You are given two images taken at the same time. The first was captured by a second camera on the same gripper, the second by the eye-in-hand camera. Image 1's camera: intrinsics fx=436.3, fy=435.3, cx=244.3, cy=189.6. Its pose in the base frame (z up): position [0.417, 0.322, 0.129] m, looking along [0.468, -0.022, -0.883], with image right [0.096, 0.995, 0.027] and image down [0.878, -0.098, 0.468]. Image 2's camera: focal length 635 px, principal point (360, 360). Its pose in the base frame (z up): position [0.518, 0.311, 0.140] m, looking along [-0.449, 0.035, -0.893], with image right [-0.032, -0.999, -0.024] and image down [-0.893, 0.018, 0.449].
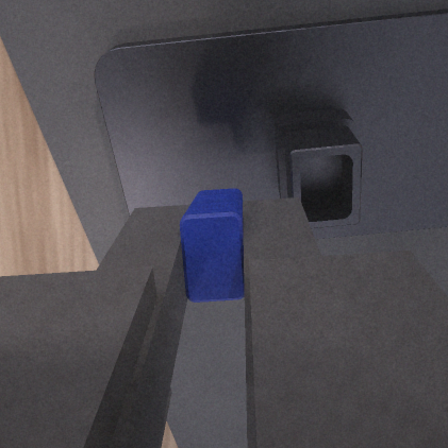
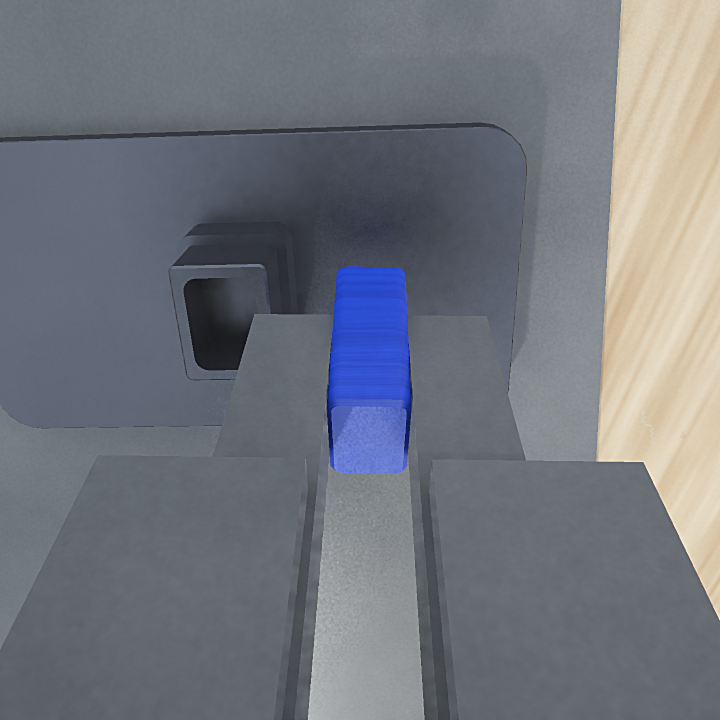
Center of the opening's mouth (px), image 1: (326, 189)
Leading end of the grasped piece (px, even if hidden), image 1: (221, 222)
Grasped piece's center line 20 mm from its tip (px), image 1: (216, 243)
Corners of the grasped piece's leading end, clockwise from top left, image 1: (198, 192), (239, 190), (243, 250), (203, 253)
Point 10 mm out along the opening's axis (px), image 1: (334, 209)
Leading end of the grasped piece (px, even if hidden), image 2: (370, 303)
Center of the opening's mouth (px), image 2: (224, 325)
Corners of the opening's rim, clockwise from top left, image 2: (181, 278), (253, 277), (264, 369), (196, 370)
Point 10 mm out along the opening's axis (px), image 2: (211, 348)
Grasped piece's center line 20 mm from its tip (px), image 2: (369, 386)
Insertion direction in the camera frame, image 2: [0.02, -0.45, 0.89]
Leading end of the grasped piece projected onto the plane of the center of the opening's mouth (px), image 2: (370, 297)
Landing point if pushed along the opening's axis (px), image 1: (221, 216)
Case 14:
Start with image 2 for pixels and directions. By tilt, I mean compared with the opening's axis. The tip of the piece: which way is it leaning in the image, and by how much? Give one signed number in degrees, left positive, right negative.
6°
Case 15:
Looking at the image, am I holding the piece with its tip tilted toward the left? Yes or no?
Yes
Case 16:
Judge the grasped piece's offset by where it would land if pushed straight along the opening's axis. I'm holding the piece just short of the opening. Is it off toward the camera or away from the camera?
It's off toward the camera.
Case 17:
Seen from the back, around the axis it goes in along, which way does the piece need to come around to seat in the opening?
Counterclockwise
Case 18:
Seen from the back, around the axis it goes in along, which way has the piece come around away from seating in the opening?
Clockwise
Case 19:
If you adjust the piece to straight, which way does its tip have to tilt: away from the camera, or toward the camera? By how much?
Away from the camera, 18 degrees
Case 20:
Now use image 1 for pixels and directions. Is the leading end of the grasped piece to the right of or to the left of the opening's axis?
Left
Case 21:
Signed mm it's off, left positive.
28.1 mm
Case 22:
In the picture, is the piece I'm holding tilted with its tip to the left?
Yes
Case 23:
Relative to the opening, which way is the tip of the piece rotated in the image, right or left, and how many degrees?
Left, 2 degrees
